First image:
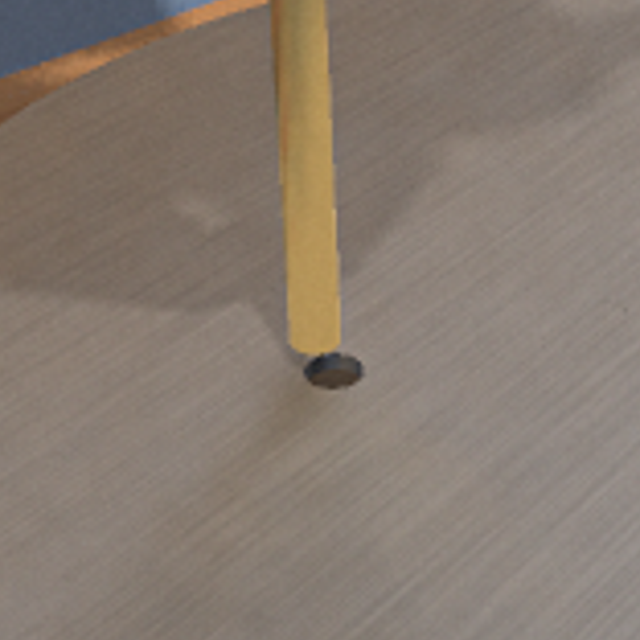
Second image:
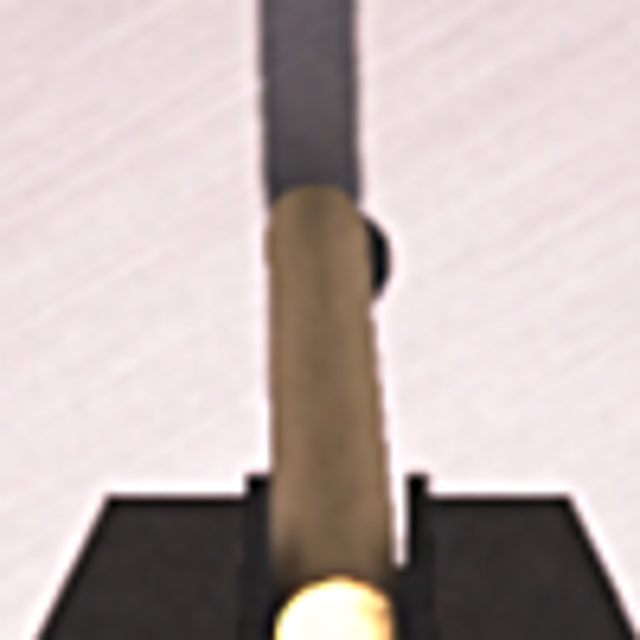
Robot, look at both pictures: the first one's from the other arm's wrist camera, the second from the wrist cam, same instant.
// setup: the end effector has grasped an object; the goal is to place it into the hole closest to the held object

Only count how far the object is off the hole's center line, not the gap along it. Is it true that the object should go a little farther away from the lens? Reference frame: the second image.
Yes

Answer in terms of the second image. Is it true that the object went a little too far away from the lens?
No

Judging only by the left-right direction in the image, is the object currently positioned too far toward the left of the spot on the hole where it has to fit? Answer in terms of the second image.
Yes
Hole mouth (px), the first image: (333, 371)
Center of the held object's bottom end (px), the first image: (315, 341)
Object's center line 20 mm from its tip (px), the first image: (305, 149)
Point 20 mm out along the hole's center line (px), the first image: (324, 180)
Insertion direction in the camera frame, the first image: [0.03, 0.88, 0.48]
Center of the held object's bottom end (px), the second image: (315, 233)
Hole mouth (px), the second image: (335, 262)
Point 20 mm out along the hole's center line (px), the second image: (346, 398)
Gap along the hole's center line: 0.22 cm
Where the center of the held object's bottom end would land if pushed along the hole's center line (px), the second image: (314, 220)
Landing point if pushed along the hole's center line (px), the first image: (316, 361)
